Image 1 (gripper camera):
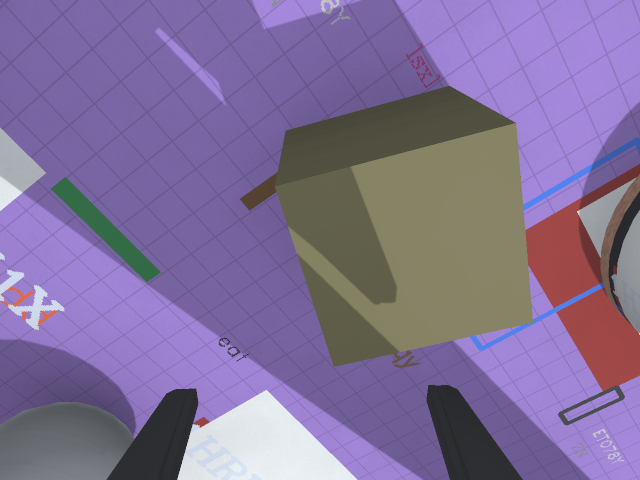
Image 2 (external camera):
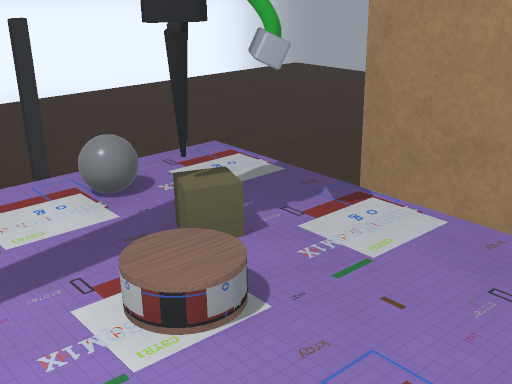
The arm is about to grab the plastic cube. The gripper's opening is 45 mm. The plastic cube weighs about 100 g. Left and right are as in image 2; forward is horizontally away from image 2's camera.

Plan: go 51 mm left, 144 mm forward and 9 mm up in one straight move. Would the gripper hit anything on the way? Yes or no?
No
